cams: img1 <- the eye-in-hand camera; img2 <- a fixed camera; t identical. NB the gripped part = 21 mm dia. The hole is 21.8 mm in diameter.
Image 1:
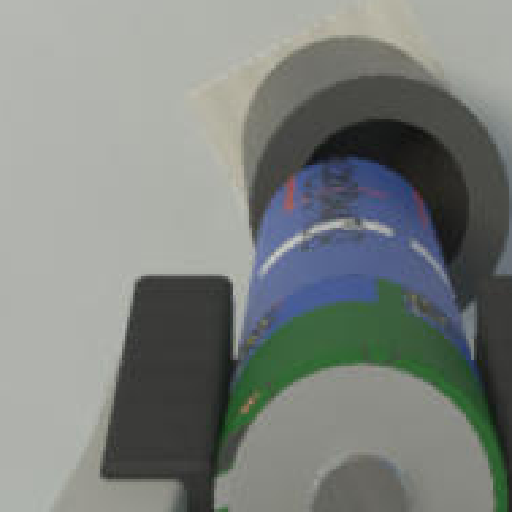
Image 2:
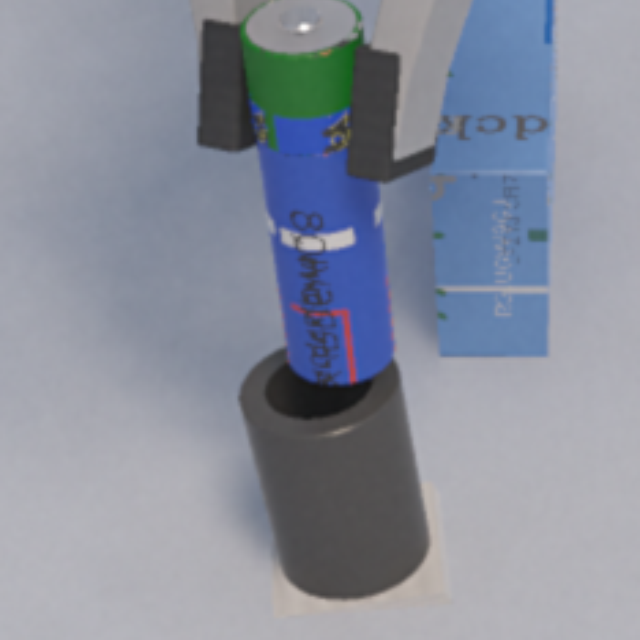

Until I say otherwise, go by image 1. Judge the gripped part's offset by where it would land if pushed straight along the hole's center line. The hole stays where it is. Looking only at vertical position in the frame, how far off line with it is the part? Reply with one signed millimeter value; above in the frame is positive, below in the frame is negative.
-3 mm

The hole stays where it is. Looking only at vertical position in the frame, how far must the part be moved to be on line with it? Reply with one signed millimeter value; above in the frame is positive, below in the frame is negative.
+3 mm

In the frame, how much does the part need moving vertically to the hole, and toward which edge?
3 mm, toward the top edge

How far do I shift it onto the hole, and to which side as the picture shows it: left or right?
5 mm to the right

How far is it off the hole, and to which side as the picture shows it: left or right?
5 mm to the left

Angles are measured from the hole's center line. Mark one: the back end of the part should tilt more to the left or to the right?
right
